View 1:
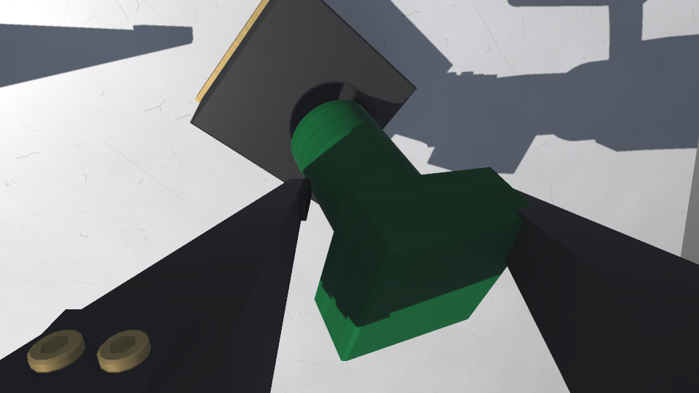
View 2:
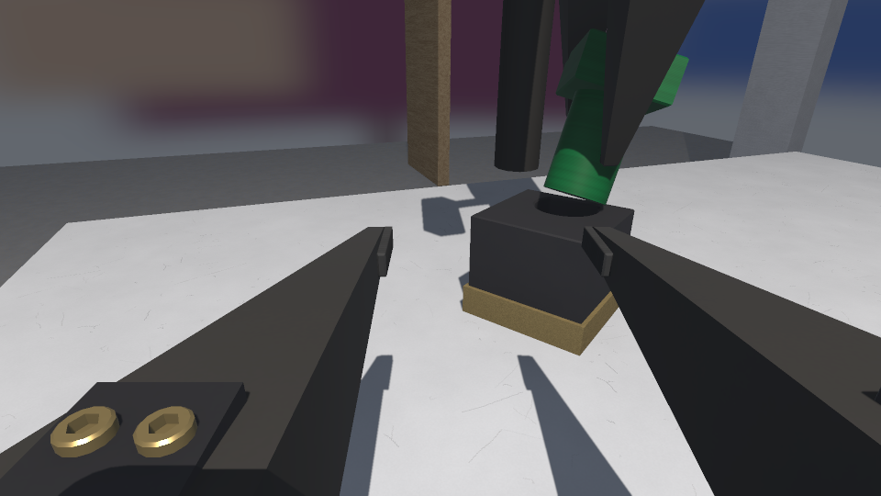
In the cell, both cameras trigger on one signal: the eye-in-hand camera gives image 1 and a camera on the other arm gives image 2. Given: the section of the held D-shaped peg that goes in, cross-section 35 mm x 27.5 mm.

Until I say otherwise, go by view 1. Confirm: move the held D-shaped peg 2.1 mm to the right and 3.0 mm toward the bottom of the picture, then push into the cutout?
Not yet. That move goes the wrong way. Swing the held D-shaped peg's rear end 12 degrees to the left and 17 degrees toward the top of the picture, pivoting on its tip. Turn it 32 degrees clockwise, as seen from its rear end. Move the held D-shaped peg 2.1 mm to the right and 3.0 mm toward the top of the picture. Then push it straight in.
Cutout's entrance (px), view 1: (334, 126)
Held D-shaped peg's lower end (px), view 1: (332, 139)
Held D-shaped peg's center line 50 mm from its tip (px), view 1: (393, 226)
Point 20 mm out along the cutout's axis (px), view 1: (345, 142)
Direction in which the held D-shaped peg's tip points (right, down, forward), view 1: [-0.41, -0.65, 0.64]
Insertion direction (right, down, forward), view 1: [-0.22, -0.44, 0.87]
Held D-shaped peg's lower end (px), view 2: (574, 195)
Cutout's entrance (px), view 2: (566, 205)
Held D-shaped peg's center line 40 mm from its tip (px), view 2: (599, 124)
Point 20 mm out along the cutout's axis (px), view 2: (570, 170)
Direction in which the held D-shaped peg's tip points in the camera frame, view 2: [-0.29, 0.94, 0.15]
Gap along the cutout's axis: 6.5 mm
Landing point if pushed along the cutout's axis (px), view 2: (572, 206)
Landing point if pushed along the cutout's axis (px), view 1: (329, 134)

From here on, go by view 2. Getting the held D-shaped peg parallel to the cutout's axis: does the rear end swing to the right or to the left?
Left

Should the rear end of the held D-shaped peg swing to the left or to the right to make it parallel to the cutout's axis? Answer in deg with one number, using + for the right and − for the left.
-12

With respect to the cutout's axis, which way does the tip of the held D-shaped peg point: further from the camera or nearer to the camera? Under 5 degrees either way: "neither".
Nearer

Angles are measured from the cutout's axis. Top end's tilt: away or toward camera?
away
